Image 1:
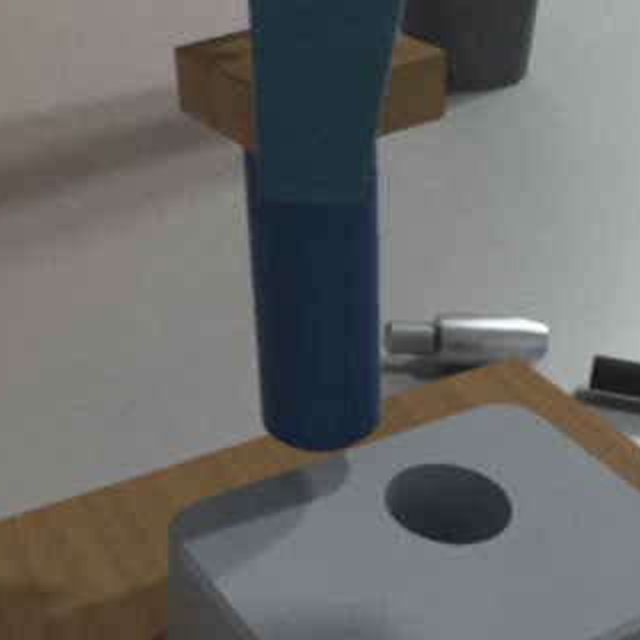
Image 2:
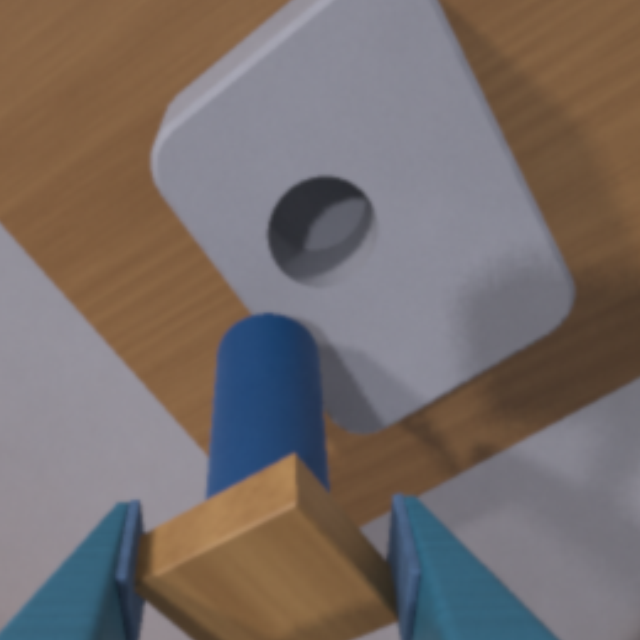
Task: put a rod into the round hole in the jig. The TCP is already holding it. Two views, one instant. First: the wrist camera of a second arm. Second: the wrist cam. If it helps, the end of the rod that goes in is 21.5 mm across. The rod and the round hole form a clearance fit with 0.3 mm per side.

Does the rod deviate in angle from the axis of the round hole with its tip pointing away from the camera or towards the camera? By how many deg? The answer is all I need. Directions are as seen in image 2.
towards, 6 deg
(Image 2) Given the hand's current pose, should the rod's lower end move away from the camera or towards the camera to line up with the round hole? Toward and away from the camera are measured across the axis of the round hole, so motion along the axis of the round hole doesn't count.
towards
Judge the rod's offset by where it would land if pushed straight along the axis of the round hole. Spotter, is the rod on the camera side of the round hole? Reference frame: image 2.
No
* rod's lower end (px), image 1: (321, 424)
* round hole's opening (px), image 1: (447, 502)
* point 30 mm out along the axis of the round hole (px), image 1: (469, 358)
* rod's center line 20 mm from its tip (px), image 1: (317, 329)
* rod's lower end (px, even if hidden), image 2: (268, 354)
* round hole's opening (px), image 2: (322, 234)
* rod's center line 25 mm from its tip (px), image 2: (268, 425)
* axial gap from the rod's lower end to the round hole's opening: 7 mm
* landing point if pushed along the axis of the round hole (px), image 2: (267, 340)
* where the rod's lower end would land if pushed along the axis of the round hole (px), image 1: (319, 453)
